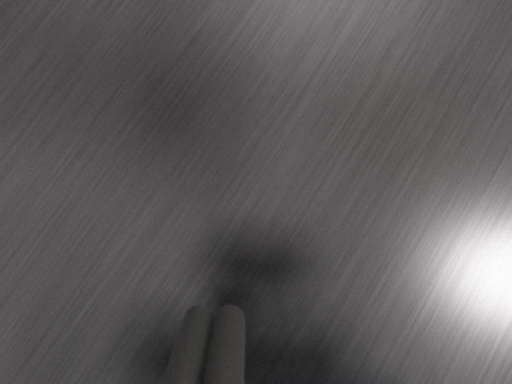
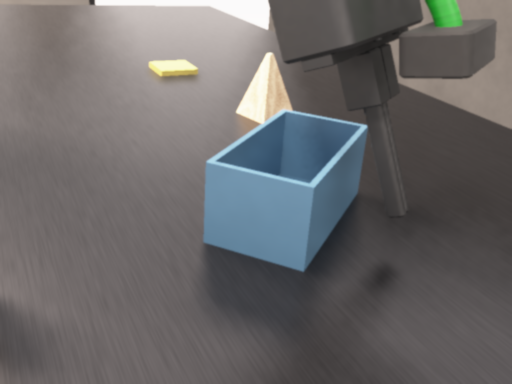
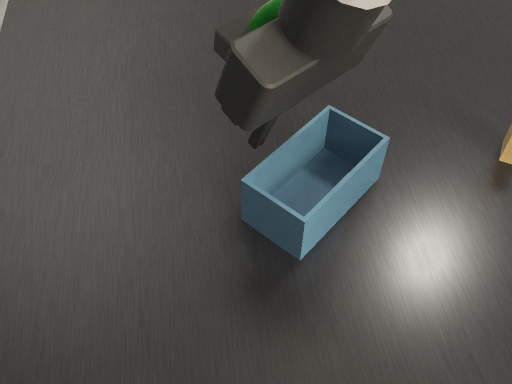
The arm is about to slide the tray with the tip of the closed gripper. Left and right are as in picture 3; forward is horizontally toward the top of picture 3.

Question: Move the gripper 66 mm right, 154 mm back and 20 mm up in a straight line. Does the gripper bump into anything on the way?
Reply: Yes
